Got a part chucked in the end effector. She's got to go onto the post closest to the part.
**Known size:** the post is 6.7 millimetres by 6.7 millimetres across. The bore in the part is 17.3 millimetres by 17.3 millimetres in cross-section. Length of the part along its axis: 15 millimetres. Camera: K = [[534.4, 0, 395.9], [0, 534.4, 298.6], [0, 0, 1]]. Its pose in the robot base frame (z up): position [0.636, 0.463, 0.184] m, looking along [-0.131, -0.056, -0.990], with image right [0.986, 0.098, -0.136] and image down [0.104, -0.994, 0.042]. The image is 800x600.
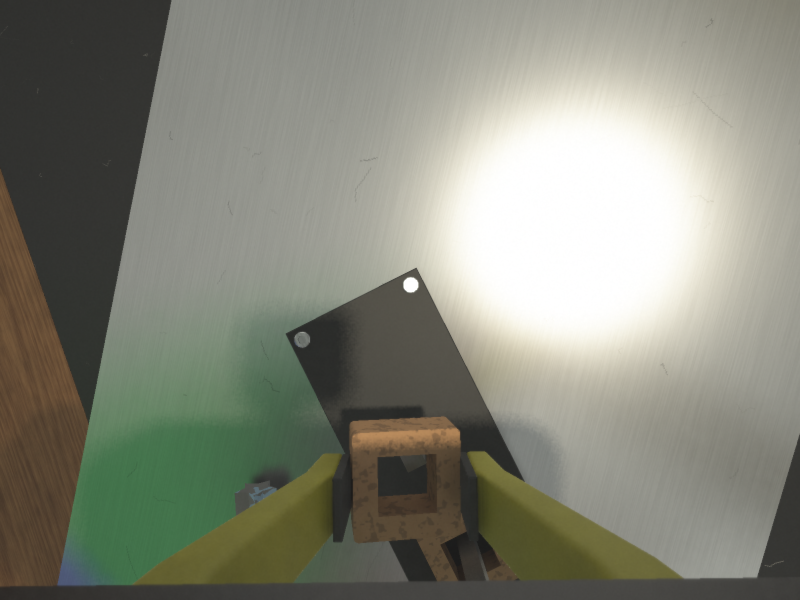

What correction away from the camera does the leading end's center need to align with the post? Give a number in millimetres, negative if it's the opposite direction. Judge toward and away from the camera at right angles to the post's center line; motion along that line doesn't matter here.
-1.7
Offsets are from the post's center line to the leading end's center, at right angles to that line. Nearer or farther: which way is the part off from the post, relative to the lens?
Farther
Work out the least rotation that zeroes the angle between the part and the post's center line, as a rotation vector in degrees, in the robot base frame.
[-1, -9, 1]
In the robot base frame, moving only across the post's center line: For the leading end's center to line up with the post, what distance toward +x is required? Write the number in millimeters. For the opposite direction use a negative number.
3.9
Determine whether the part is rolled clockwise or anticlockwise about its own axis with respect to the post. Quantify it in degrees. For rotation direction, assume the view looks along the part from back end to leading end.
clockwise, 26°
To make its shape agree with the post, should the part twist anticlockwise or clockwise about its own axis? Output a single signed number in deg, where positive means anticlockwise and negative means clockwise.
26
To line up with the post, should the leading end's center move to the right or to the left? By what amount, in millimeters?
right, 4.2 mm
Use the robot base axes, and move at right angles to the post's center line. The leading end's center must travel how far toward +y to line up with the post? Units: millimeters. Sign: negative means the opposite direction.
2.2
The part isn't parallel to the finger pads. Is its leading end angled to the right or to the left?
left
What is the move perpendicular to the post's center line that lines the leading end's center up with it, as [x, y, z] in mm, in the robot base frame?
[3.9, 2.2, -0.6]
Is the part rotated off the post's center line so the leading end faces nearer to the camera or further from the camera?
nearer
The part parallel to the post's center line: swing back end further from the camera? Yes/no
no
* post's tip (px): (412,458)
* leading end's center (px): (399,468)
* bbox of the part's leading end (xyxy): [349, 416, 449, 521]
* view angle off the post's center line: 15°
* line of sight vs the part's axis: 20°
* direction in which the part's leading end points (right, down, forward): [-0.14, -0.01, 0.99]
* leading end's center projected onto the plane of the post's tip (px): (400,464)
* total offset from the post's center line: 4.5 mm
